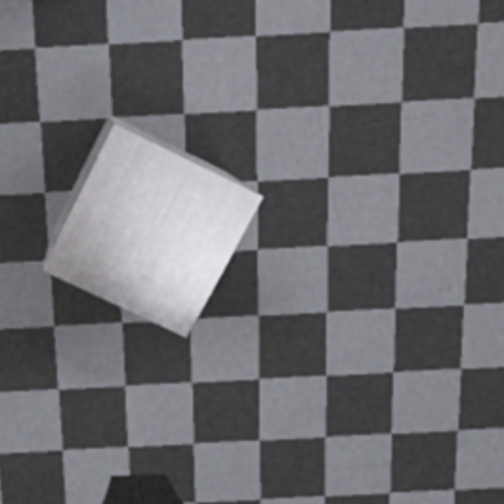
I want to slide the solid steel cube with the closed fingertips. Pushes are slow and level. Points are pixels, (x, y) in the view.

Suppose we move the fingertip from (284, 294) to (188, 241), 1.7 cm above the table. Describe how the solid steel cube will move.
It slides along with almost no turn.
